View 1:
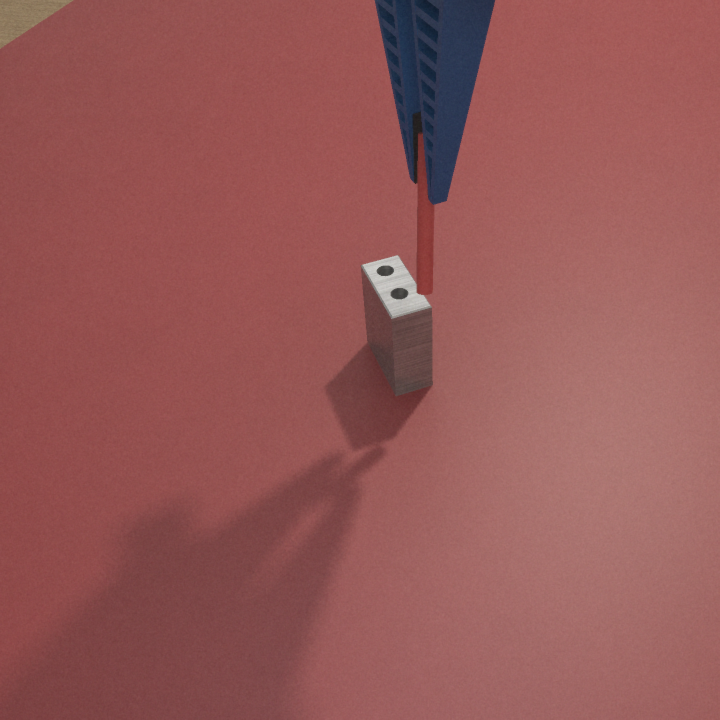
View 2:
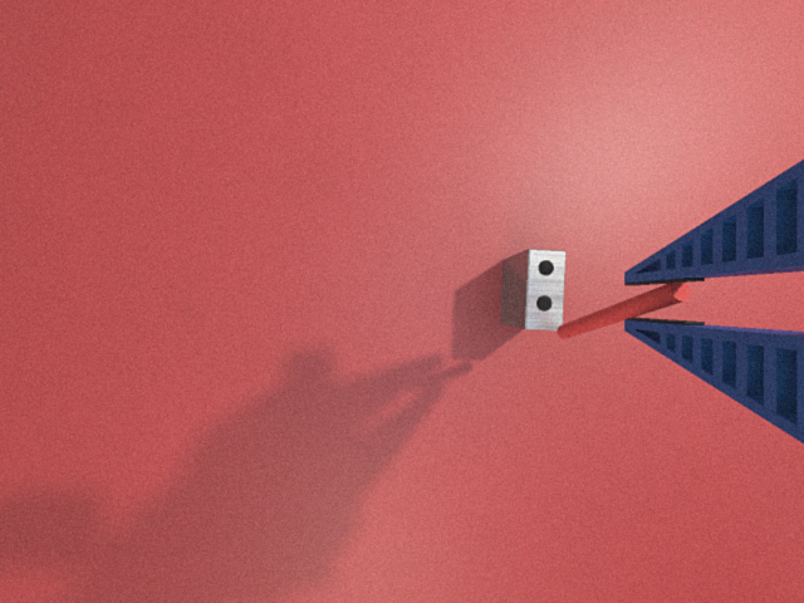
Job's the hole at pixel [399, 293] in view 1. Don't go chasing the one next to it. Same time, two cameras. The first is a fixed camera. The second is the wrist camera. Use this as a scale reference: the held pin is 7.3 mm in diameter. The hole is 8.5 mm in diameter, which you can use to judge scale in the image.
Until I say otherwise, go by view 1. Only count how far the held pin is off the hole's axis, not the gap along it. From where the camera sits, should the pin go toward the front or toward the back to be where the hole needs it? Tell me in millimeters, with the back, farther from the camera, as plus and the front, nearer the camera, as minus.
+11 mm
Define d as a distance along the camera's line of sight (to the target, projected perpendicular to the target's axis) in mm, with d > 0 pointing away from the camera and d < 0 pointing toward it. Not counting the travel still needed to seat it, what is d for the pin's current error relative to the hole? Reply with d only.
-11
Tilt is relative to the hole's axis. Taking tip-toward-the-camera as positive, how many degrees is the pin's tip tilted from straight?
18 degrees
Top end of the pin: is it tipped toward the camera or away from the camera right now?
away
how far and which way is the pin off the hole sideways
11 mm right
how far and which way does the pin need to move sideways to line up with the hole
11 mm left
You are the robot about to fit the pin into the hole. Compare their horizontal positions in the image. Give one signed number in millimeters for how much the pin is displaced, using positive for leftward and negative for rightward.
-11 mm
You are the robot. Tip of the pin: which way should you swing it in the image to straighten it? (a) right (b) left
a
